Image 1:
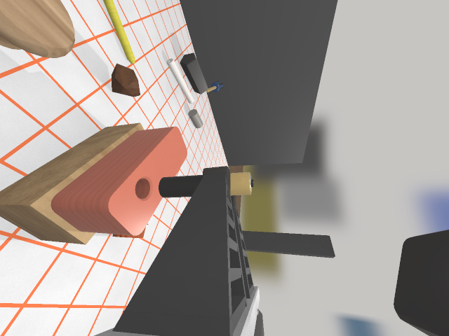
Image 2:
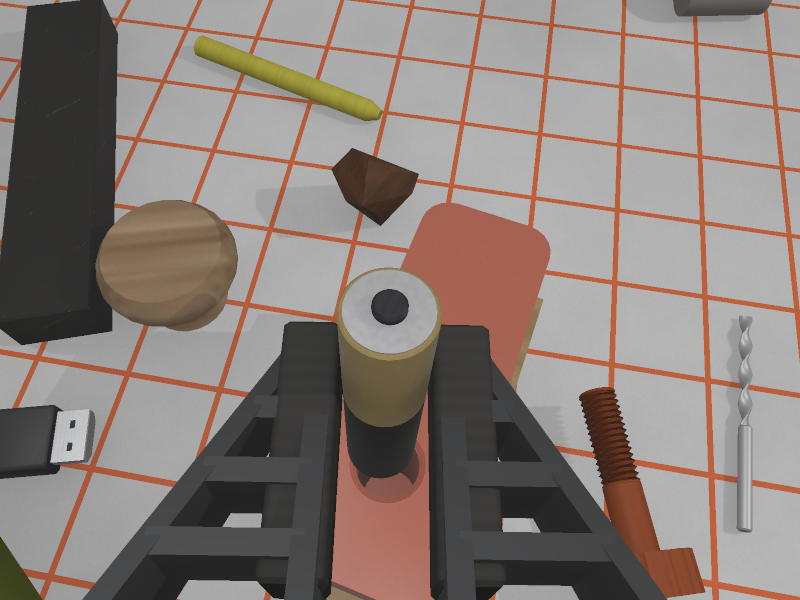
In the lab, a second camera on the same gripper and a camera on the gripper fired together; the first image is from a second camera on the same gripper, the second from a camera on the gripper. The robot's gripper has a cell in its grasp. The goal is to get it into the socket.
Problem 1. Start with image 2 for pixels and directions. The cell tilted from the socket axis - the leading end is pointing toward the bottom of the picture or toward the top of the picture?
down
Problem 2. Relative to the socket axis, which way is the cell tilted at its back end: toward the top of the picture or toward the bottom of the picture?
up
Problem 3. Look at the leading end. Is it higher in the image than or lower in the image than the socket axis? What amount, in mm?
0.1 mm higher
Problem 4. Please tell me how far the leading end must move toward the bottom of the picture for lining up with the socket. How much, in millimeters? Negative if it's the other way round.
0.1
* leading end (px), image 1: (163, 187)
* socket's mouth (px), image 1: (144, 188)
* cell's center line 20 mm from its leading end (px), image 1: (201, 185)
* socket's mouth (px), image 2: (387, 464)
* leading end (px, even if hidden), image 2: (380, 445)
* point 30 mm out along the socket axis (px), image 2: (385, 412)
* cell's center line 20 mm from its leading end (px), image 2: (383, 398)
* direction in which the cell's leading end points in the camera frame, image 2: [-0.05, 0.50, 0.87]
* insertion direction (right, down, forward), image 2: [-0.01, 0.45, 0.89]
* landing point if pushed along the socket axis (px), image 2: (382, 463)
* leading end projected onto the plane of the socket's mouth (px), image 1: (143, 187)
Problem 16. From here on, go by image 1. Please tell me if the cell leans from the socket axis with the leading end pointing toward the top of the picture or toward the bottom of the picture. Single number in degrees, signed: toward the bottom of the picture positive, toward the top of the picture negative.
2
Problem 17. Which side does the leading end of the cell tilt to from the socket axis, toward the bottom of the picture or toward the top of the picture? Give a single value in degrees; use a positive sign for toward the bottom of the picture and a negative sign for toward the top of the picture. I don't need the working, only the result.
2
